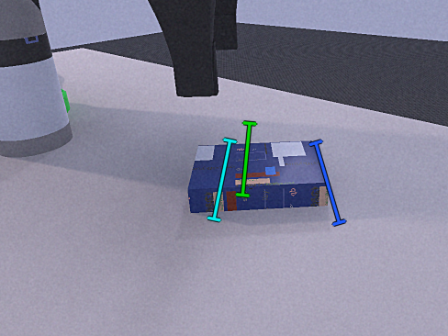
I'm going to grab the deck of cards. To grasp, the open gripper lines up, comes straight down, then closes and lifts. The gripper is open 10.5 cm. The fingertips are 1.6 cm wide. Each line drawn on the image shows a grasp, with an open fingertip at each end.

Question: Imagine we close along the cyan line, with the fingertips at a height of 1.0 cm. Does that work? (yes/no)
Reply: yes
